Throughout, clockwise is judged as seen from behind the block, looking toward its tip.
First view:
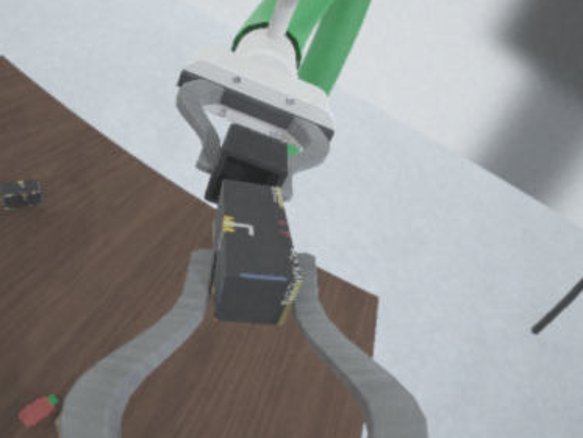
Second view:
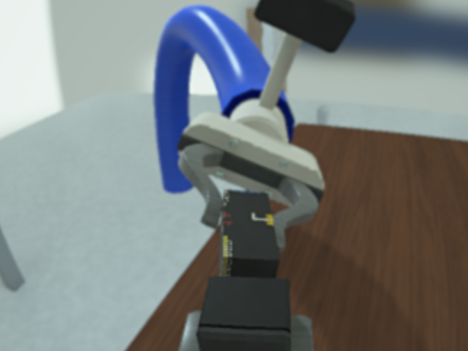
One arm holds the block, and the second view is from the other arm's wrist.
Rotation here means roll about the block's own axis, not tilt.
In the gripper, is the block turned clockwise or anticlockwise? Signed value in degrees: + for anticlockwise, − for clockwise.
-14
